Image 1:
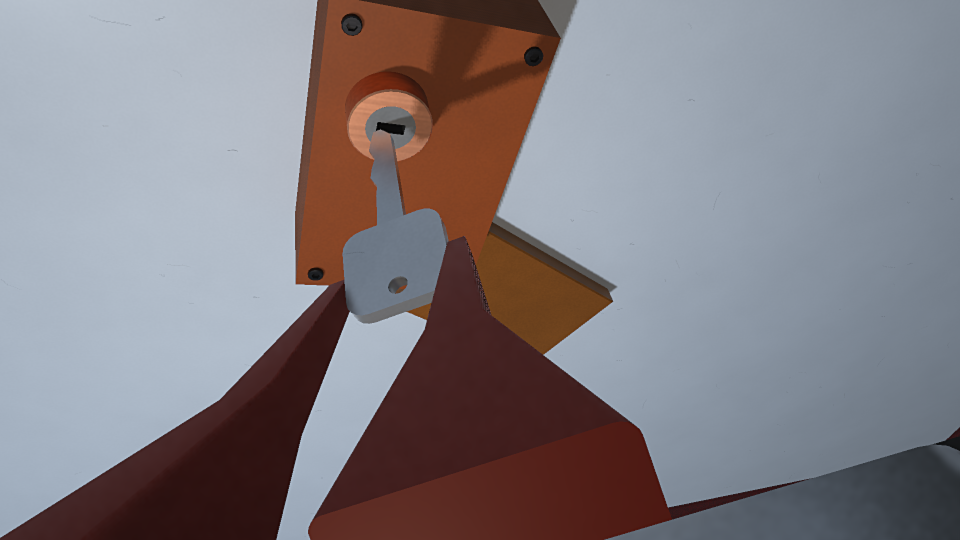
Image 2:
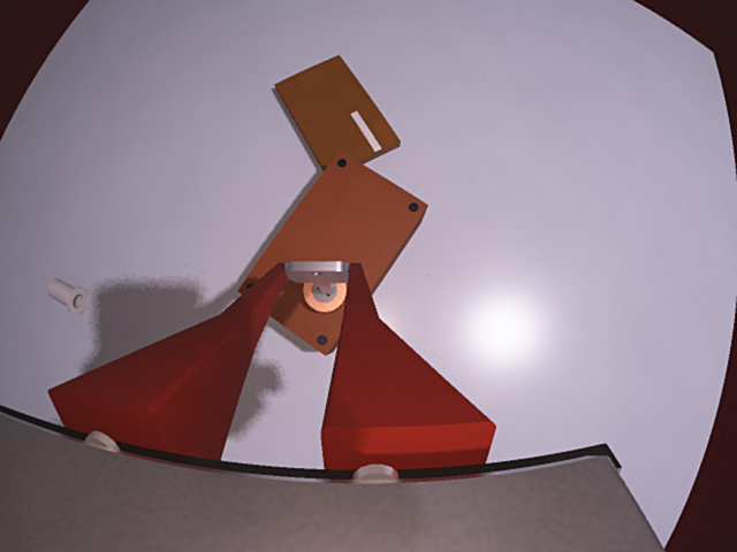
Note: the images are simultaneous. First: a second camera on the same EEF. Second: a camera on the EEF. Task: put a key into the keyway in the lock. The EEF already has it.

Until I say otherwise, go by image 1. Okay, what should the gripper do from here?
Swing the key's rear end 3 degrees to the near side, pivoting on its tip. Turn it 34 degrees clockwise, as seen from its rear end. Move the key 3 mm right. Then slide it straight in.
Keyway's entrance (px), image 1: (390, 128)
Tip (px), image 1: (378, 134)
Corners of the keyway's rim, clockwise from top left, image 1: (377, 121), (405, 125), (403, 135), (375, 131)
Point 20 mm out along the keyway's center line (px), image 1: (400, 179)
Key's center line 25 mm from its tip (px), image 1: (389, 206)
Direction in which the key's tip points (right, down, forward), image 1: [-0.19, -0.75, 0.63]
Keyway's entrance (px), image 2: (324, 290)
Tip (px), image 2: (330, 291)
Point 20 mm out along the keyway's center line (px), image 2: (318, 284)
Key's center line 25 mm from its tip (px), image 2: (324, 281)
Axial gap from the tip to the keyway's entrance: 2 mm
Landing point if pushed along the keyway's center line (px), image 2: (330, 292)
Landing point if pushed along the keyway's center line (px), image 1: (378, 129)
